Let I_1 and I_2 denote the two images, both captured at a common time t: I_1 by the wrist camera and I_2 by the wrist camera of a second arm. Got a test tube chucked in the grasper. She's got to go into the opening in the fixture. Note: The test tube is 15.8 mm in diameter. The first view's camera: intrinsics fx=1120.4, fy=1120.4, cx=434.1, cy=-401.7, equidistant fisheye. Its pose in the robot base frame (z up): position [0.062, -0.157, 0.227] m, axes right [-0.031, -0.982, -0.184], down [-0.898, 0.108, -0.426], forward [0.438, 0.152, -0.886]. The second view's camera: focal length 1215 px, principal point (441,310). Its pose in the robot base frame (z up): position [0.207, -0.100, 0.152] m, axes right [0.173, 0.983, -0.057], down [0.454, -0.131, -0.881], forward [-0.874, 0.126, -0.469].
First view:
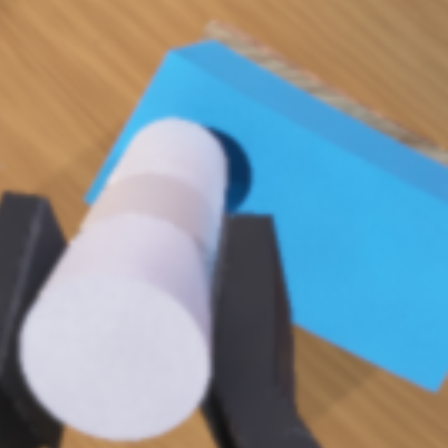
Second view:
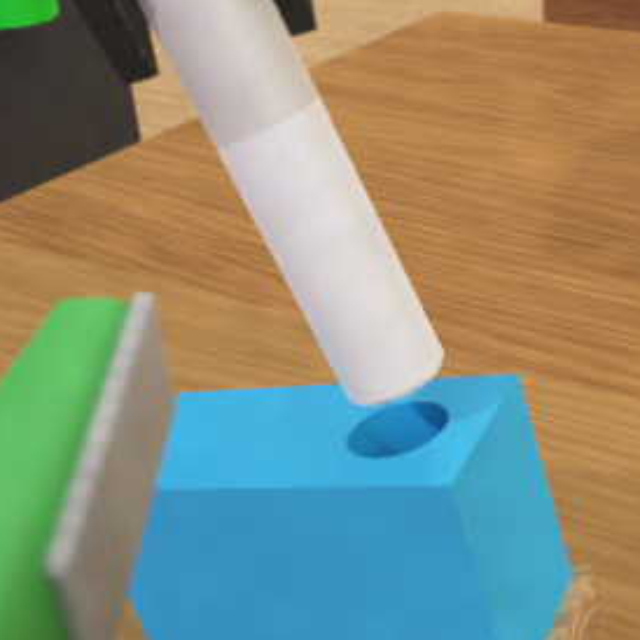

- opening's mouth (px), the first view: (203,173)
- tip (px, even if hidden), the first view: (176,166)
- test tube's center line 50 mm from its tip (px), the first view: (149,249)
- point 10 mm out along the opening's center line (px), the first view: (190,183)
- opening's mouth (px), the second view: (397,428)
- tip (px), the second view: (398,379)
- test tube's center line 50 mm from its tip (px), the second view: (242,73)
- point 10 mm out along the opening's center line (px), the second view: (379,372)
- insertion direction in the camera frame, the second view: [0.26, 0.89, 0.39]
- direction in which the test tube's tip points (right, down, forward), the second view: [0.41, 0.84, 0.35]
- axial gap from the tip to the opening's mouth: 9.3 mm
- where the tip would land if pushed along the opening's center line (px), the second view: (414,431)
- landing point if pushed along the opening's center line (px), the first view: (188,157)
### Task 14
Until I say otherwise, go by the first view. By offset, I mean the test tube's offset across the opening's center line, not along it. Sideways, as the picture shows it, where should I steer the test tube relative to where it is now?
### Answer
Further right
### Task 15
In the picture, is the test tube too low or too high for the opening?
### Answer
It's too high in the picture.
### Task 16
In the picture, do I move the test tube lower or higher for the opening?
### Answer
Move it lower in the picture.
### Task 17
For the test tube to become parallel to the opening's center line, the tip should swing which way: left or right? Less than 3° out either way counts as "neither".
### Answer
right
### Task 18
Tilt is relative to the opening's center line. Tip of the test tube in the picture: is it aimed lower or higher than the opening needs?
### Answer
higher
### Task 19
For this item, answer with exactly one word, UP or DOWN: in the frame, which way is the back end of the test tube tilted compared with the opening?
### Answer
DOWN
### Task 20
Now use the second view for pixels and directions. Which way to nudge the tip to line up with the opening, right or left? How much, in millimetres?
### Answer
left, 2.4 mm
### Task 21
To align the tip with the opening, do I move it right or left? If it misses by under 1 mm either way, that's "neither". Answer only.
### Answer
left
